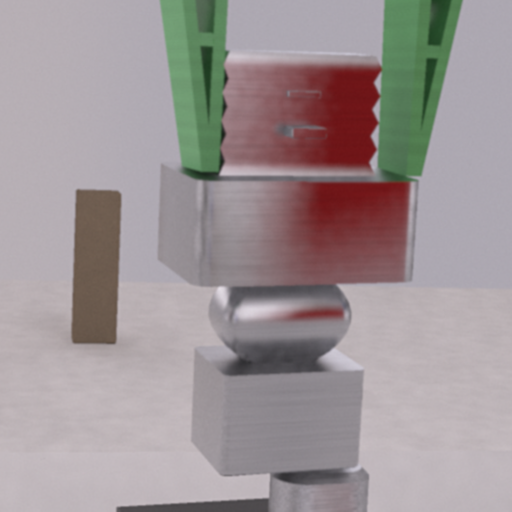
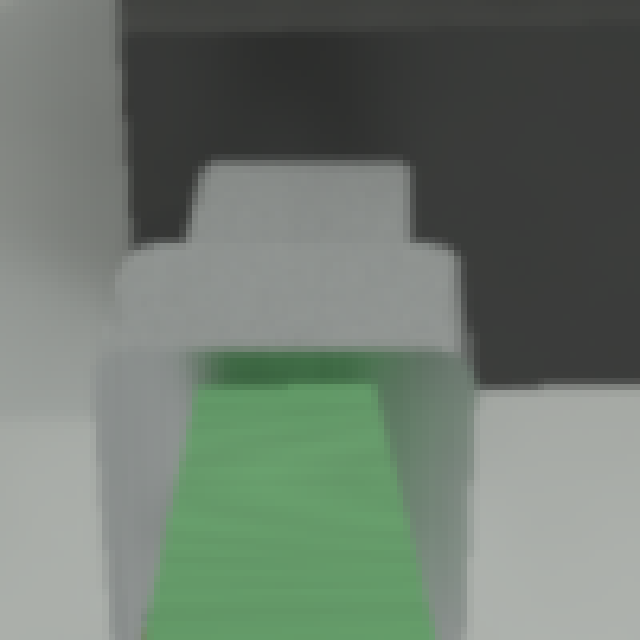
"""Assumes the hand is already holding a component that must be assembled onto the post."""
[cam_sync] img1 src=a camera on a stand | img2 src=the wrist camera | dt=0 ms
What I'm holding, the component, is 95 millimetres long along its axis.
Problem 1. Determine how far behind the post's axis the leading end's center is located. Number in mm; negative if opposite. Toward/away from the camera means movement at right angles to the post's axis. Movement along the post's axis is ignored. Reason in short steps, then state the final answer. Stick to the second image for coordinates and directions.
The second image: leading end at (307, 294), post at (276, 362)
The first image: leading end at (272, 453), post at (320, 465)
Let g be the gap along the axis, d the offset away from the second image's camera, and s the offset to the right in the second image
s ≈ 4.1 mm
In the second image it looks -8.4 mm out along the axis: 0.47 g + 0.88 d - 0.01 s = -8.4
In the first image it looks 2.1 mm out along the axis: 0.96 g + 0.11 d + 0.26 s = 2.1
Solving: g = 2.3 mm, d = -10.7 mm
Answer: -10.7
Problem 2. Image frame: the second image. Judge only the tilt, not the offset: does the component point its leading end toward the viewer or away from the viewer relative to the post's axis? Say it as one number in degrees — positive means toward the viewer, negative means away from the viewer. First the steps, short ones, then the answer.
Leading end at (307, 294)
20 mm back along its center line: (302, 367)
If it were straight, that would be at (309, 370)
The difference has a component of 2.7 px toward the viewer
At about 7.58 px/mm, that's 2.7 / 7.58 = 0.4 mm
Its rear end leans asin(0.4 / 20) = 1° that way, so its leading end points away from the viewer
Answer: -1
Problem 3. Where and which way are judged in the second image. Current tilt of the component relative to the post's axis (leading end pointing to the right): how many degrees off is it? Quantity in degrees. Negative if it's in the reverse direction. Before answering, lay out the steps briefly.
Leading end at (307, 294)
20 mm back along its center line: (302, 367)
If it were straight, that would be at (309, 370)
The difference has a component of 7.9 px to the left
At about 8.52 px/mm, that's 7.9 / 8.52 = 0.9 mm
Its rear end leans asin(0.9 / 20) = 3° that way, so its leading end points to the right
Answer: 3
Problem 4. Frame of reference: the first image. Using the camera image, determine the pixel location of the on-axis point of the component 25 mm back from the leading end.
(278, 352)
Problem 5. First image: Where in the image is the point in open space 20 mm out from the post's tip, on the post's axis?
(324, 383)
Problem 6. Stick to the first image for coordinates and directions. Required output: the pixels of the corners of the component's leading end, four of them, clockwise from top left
(188, 440), (319, 432), (361, 467), (220, 477)
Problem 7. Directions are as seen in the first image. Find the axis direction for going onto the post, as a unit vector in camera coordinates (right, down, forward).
[-0.04, 0.99, 0.11]
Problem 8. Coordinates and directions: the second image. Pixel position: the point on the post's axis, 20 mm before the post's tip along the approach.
(277, 440)
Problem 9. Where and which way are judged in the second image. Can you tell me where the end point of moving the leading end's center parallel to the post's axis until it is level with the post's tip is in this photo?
(306, 286)
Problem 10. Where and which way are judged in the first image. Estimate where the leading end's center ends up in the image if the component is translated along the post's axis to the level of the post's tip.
(272, 463)
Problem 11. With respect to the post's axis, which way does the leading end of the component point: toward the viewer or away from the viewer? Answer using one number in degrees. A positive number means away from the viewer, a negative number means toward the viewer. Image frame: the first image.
3
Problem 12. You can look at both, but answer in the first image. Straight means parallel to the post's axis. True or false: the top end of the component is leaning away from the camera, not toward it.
False
